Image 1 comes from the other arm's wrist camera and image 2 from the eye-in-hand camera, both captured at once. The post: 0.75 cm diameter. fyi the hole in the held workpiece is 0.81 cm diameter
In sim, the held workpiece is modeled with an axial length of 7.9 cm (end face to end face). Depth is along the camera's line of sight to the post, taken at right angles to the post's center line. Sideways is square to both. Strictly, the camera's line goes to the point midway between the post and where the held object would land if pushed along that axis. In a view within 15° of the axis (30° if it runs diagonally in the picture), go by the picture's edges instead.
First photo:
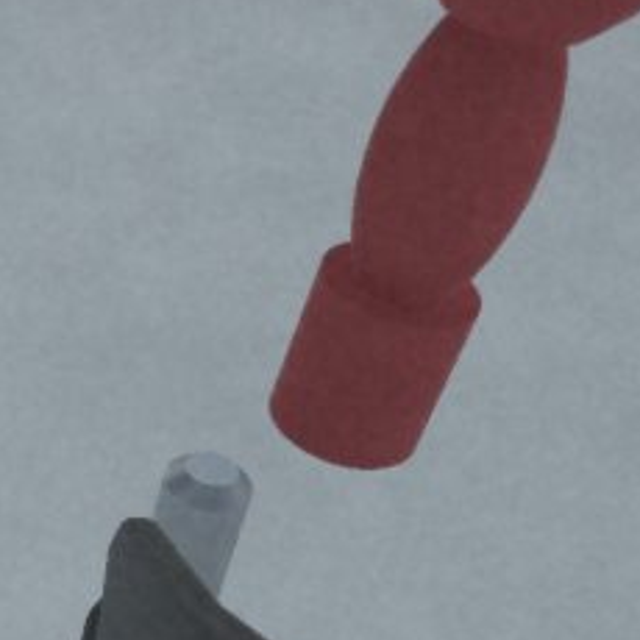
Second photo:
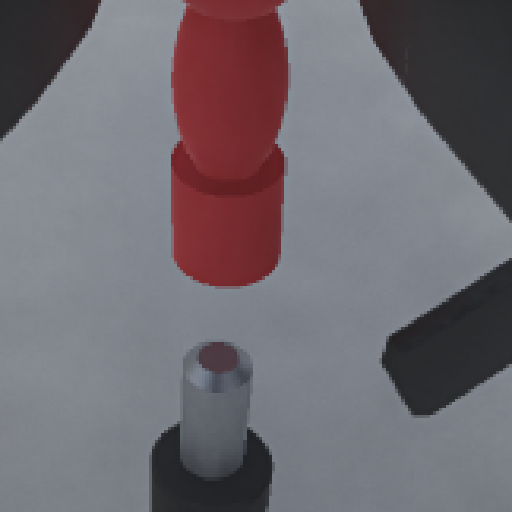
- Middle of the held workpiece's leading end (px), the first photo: (341, 424)
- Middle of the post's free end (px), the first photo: (212, 468)
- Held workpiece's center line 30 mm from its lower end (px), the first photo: (494, 60)
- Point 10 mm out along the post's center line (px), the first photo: (240, 372)
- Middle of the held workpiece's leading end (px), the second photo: (226, 252)
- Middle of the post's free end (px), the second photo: (218, 357)
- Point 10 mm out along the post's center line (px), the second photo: (222, 297)
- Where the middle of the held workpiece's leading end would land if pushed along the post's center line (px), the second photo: (222, 300)
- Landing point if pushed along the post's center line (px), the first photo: (313, 500)
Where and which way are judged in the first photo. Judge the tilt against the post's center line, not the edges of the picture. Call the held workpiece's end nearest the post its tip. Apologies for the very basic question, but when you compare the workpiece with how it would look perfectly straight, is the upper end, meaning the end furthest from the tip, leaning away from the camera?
Yes
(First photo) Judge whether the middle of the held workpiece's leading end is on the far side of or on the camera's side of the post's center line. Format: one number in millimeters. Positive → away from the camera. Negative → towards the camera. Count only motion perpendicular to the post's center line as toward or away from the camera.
-0.2
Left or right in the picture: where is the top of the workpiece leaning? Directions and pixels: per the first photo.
Right
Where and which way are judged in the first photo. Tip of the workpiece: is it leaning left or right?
Left.
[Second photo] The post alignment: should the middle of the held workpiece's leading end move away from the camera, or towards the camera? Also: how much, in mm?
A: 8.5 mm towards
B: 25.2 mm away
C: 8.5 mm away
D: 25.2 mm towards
A
